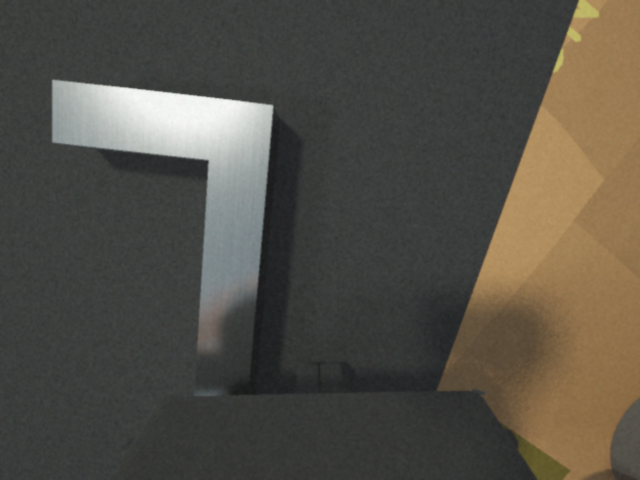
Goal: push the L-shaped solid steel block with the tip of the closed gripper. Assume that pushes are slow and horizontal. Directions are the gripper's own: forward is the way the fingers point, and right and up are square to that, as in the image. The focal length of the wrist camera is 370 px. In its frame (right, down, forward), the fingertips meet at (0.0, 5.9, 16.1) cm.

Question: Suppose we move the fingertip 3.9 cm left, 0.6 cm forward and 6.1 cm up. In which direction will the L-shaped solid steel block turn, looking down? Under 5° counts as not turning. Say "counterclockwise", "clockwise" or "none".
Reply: clockwise

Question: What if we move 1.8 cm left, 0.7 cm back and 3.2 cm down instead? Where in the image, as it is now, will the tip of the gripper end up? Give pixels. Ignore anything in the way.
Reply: (279, 450)

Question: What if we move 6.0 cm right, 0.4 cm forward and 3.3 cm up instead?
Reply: (459, 299)
